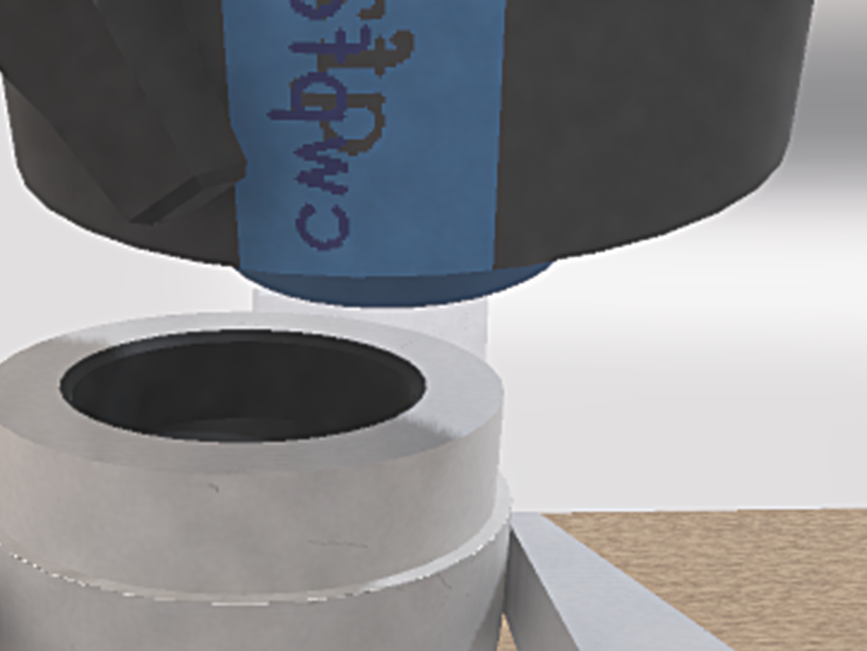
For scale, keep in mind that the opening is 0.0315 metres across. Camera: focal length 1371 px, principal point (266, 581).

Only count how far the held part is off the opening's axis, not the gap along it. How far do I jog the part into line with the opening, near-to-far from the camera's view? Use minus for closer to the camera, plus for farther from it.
+8.3 mm
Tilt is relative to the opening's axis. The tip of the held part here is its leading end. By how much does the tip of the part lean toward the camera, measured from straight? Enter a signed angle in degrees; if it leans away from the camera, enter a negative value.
-10°
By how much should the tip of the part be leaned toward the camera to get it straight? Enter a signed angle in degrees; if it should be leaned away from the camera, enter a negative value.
10°
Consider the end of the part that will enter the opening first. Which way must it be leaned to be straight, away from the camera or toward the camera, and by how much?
Toward the camera, 10°
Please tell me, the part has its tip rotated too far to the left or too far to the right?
Too far to the right.
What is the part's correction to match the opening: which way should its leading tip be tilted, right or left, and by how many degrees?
Left, 3 degrees
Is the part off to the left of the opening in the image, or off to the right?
It's off to the right.
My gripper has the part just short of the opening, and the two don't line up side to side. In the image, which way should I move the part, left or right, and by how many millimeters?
Left, 12.6 mm
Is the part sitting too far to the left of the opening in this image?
No
